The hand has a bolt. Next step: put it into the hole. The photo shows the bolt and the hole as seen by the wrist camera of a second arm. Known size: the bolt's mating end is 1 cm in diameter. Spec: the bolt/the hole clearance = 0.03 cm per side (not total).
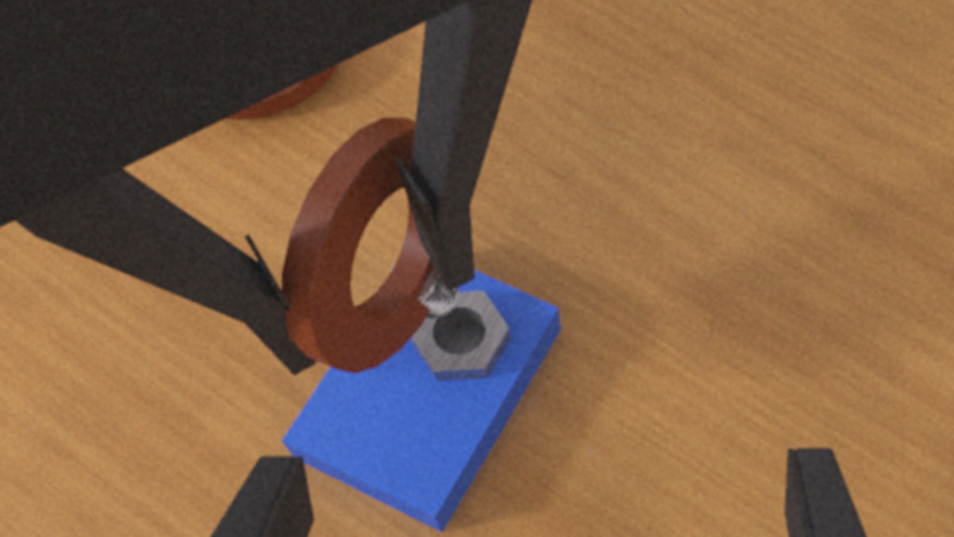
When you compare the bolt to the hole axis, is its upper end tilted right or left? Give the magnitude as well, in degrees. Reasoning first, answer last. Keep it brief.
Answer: Tip at x=434, y=295
30 mm back along its center line: x=371, y=239
If it were straight, that would be at x=407, y=214
The difference has a component of 42.1 px left
At about 5.96 px/mm, that's 42.1 / 5.96 = 7.1 mm
Its upper end leans asin(7.1 / 30) = 14° that way, so its tip points right
=> left, 14°
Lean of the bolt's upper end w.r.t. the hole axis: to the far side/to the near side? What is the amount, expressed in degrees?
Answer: near side, 4°
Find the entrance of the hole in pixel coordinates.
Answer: x=459, y=330
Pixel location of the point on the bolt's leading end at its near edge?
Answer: x=441, y=317
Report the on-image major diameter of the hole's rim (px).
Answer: 54 px
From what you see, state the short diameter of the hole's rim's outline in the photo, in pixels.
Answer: 47 px
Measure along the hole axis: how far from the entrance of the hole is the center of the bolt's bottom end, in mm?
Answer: 10.9 mm
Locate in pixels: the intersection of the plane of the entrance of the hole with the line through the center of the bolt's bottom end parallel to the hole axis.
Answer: x=442, y=320
